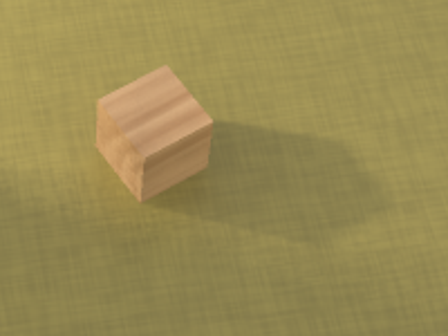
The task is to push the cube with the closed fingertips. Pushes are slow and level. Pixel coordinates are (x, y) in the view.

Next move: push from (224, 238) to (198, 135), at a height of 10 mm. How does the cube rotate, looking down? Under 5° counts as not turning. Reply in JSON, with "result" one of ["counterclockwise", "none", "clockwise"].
{"result": "counterclockwise"}
